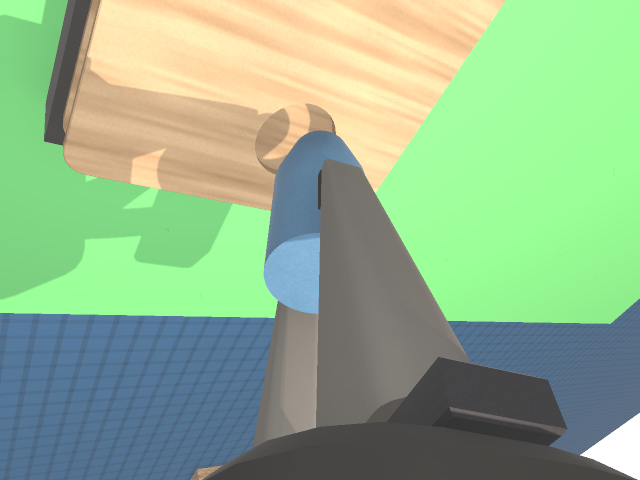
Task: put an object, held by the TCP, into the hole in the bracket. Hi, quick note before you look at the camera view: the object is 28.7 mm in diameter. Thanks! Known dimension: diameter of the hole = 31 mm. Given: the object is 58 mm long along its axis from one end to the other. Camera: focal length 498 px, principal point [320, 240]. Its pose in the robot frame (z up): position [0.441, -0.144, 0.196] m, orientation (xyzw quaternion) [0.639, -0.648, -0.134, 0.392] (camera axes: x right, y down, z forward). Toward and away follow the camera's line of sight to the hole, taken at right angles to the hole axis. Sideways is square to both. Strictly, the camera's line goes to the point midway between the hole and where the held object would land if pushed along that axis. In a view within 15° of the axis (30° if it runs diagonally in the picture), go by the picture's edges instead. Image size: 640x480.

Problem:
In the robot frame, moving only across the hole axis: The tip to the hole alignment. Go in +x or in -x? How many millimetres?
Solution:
4 mm -x
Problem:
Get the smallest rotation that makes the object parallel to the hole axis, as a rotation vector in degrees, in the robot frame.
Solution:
[20, -3, 0]
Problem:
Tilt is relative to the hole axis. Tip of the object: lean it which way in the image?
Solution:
Left
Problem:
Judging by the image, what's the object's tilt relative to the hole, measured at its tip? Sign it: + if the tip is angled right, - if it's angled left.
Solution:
16°
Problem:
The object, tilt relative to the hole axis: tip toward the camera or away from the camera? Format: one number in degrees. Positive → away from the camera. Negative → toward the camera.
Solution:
+13
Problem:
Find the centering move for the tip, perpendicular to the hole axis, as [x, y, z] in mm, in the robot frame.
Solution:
[-4.4, 2.9, 0.0]
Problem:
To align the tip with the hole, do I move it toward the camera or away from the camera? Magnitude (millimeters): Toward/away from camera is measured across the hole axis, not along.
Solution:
2 mm away
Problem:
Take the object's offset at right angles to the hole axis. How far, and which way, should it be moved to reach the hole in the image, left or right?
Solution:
5 mm left
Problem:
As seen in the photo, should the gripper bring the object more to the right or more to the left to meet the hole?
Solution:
It should bring it more to the left.
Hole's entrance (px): [296, 141]
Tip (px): [320, 156]
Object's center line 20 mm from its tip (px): [320, 190]
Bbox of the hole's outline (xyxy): [255, 103, 335, 176]
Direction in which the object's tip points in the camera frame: [0.00, -0.65, 0.76]
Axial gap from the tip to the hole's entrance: 16 mm
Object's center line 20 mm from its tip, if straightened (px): [341, 192]
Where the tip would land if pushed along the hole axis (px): [305, 130]
